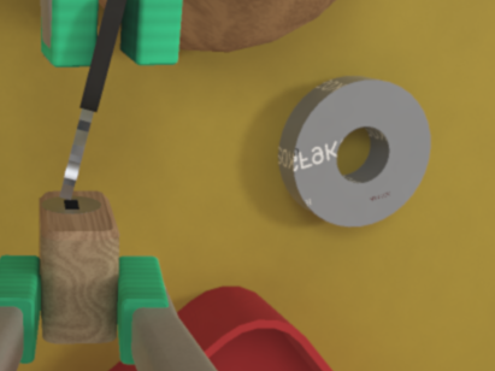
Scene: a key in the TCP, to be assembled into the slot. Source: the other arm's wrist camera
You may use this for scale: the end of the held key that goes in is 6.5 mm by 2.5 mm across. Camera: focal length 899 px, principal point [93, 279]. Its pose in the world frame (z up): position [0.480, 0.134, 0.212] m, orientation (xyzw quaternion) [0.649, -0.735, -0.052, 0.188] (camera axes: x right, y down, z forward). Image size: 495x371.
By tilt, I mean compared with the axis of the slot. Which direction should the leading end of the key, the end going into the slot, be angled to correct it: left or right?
right

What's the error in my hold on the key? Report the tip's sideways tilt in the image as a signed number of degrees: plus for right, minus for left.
-14°

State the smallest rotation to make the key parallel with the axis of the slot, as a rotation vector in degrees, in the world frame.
[-1, 2, 14]

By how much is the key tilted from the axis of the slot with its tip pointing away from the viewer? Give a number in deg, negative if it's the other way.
-1

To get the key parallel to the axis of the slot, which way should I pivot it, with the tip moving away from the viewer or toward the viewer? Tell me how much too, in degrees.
1° away
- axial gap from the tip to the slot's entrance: 1.6 mm

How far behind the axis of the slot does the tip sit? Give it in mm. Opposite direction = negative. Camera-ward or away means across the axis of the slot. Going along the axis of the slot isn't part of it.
-0.1

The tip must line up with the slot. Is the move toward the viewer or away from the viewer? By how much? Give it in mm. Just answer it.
0.1 mm away

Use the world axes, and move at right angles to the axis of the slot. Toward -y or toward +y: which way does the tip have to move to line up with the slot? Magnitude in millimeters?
1.3 mm -y

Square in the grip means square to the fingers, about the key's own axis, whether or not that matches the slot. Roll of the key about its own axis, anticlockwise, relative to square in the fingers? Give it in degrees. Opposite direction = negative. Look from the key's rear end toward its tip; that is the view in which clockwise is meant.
-17
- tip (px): [65, 197]
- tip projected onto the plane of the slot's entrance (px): [65, 204]
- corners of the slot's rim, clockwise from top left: [63, 199], [77, 199], [79, 209], [65, 210]
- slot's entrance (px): [71, 204]

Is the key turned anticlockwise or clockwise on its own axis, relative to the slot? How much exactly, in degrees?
7° clockwise
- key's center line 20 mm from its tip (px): [89, 103]
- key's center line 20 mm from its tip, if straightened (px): [65, 101]

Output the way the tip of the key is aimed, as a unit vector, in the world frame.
[-0.94, 0.33, -0.08]
